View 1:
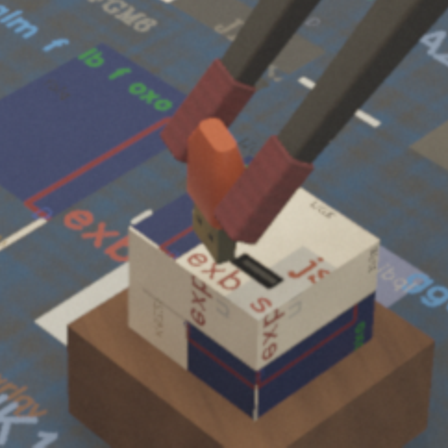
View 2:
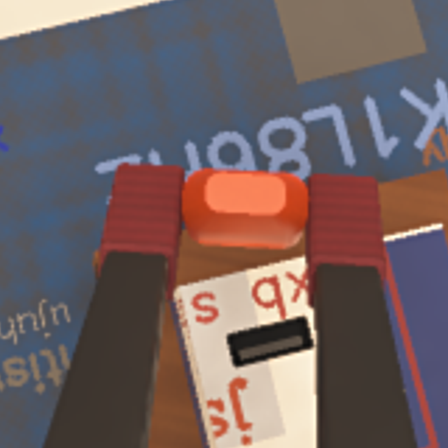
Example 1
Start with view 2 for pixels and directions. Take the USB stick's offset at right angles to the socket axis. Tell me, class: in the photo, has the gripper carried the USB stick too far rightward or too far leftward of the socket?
It has carried it too far leftward.
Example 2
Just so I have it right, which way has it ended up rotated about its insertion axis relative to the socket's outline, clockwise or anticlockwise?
Clockwise
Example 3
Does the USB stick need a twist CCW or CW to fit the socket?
It needs a 17° twist CCW.
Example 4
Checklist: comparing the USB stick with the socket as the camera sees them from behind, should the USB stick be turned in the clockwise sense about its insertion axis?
No
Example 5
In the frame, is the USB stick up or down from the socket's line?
It's up from the line in the frame.
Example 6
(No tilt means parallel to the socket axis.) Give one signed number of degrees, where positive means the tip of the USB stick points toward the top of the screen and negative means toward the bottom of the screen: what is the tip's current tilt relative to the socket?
-3
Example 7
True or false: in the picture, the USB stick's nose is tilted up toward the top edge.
False
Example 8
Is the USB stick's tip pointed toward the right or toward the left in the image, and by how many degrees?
Toward the right, 5°
